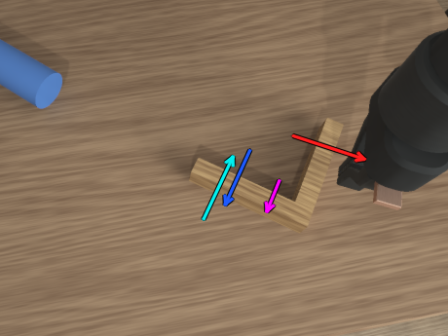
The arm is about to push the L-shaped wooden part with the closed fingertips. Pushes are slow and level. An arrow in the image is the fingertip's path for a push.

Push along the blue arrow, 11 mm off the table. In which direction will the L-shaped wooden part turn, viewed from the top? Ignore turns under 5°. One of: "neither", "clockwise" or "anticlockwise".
anticlockwise
